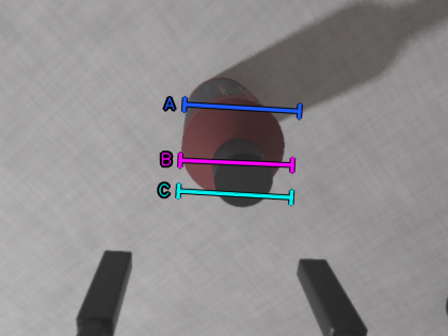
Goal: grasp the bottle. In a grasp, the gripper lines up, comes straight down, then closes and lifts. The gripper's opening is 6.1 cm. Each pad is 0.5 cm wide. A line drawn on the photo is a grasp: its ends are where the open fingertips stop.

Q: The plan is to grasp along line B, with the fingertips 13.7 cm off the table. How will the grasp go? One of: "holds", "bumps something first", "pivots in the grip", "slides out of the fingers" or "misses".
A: holds
